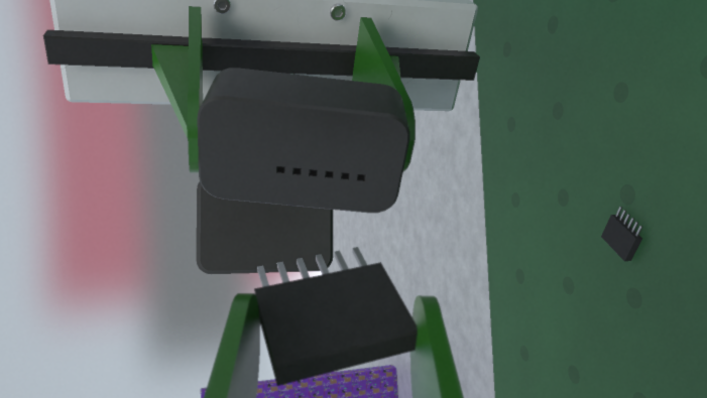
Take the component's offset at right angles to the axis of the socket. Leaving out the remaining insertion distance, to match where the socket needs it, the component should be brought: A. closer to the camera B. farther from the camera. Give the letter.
A
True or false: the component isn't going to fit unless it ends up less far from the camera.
True
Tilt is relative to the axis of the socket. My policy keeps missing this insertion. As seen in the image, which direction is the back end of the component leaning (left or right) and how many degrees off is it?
Right, 18 degrees
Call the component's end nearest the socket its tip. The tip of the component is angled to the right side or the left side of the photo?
It is angled to the left side.
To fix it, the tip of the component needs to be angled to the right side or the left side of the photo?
It needs to be angled to the right side.
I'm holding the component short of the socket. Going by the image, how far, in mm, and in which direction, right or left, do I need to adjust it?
1 mm, right
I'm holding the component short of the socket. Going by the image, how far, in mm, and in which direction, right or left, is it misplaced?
1 mm, left
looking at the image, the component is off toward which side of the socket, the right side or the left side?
the left side
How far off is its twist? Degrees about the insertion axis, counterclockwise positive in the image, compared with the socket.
+6
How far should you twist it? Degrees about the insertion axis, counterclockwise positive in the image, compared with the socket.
-6
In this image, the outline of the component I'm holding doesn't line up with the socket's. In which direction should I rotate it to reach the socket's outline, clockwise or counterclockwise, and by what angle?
Clockwise, 6°.
